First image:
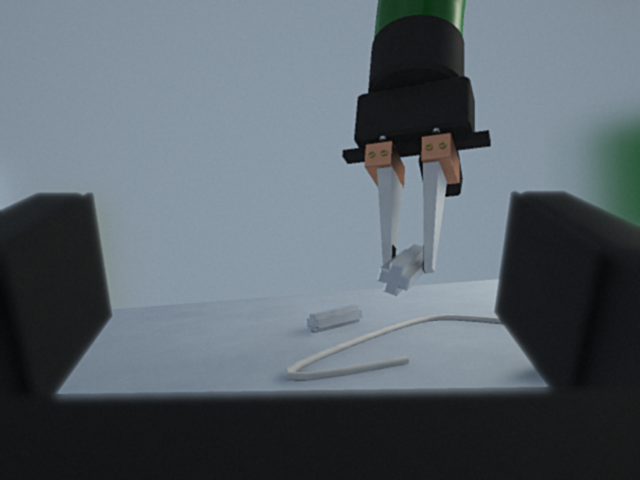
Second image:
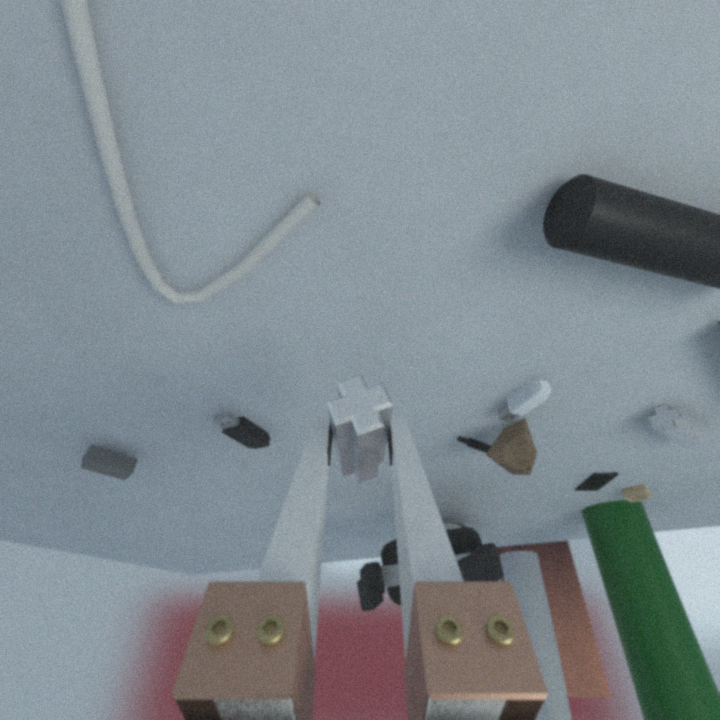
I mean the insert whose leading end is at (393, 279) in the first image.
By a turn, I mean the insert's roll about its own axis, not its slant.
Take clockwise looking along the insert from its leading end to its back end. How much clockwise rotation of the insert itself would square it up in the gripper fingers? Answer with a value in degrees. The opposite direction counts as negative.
-20.7
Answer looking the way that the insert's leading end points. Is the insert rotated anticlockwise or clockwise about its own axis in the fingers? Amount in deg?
anticlockwise, 20.7 deg
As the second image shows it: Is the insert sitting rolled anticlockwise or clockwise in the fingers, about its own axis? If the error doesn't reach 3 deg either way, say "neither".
anticlockwise
